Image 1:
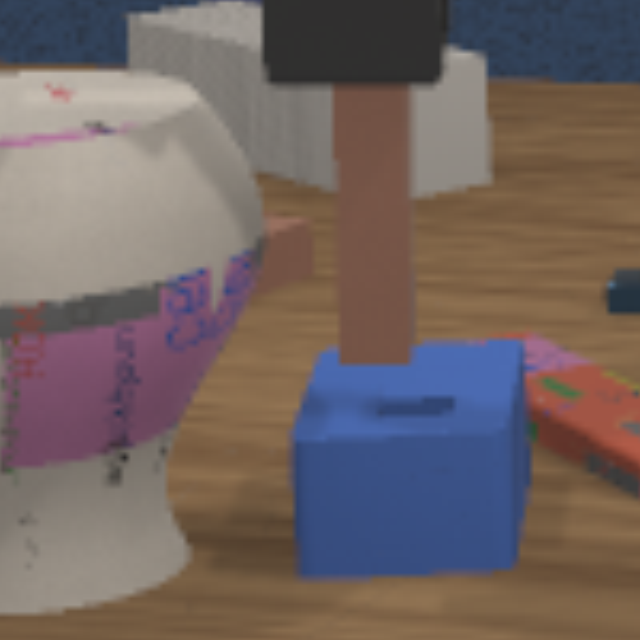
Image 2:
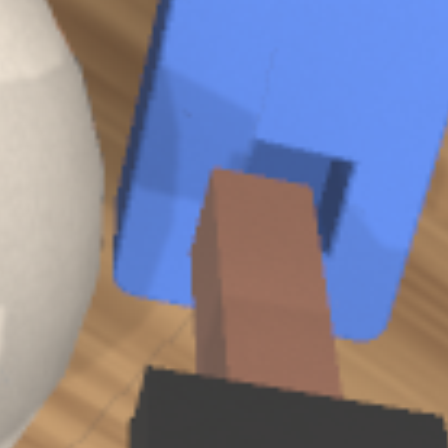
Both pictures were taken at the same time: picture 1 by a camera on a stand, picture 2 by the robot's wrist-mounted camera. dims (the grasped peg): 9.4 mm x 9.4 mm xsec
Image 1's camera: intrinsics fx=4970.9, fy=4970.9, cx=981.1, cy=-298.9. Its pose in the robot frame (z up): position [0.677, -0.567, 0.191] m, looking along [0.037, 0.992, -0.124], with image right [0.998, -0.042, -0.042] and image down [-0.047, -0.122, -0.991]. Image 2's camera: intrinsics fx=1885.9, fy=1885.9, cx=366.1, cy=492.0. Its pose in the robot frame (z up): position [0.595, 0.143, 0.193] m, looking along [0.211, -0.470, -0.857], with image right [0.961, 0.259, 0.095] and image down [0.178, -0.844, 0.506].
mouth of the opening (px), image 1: [415, 405]
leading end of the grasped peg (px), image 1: [377, 349]
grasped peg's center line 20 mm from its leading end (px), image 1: [374, 208]
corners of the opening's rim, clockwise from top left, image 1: [381, 397], [455, 393], [450, 413], [375, 417]
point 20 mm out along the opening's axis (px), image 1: [407, 258]
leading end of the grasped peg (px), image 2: [250, 219]
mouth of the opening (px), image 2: [292, 199]
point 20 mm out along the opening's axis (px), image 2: [306, 283]
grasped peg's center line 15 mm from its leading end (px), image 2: [259, 310]
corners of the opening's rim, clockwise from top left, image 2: [255, 142], [353, 164], [328, 255], [232, 235]
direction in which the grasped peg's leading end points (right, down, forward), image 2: [-0.10, -0.64, 0.76]
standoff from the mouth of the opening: 7.8 mm
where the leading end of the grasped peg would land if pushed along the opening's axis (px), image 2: [246, 188]
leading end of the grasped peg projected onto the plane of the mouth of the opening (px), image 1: [380, 406]

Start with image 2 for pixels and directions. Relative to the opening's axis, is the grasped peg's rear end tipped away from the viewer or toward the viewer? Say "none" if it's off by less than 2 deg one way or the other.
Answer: away

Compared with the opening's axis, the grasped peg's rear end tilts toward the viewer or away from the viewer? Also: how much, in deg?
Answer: 10 deg away

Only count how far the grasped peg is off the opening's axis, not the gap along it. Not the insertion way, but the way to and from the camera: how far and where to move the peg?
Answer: 1.8 mm farther from the camera

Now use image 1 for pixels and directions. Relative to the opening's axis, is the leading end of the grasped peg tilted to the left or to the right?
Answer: left

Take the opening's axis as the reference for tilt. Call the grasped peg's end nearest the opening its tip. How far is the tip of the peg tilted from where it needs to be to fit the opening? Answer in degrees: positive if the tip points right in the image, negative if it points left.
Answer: -2°
